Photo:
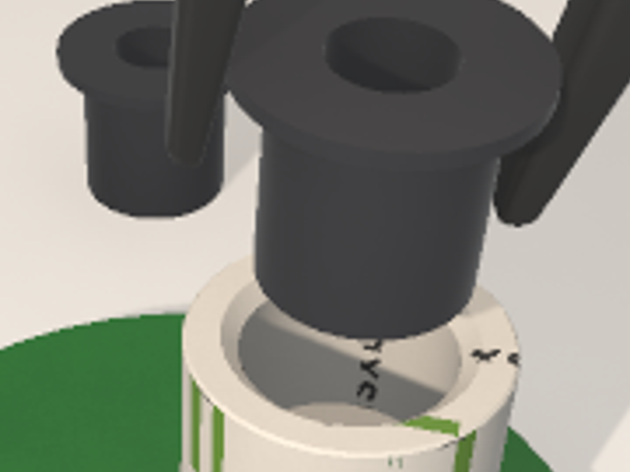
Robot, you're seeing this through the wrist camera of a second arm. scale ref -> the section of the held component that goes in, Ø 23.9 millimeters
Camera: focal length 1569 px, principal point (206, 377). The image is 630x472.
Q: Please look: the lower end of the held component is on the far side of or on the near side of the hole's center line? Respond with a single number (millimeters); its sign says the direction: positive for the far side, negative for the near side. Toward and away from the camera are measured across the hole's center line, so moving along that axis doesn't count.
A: 1

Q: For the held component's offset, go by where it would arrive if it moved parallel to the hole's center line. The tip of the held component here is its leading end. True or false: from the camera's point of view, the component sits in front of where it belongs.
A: False

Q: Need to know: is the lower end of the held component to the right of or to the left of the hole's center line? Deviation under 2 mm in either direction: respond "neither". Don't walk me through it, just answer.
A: neither
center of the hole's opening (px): (350, 336)
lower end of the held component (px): (364, 266)
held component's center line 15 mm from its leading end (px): (379, 150)
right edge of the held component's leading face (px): (475, 279)
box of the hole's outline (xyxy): [239, 268, 463, 412]
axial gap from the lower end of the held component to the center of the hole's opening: 9 mm
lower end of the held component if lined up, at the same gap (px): (357, 274)
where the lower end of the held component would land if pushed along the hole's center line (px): (357, 328)
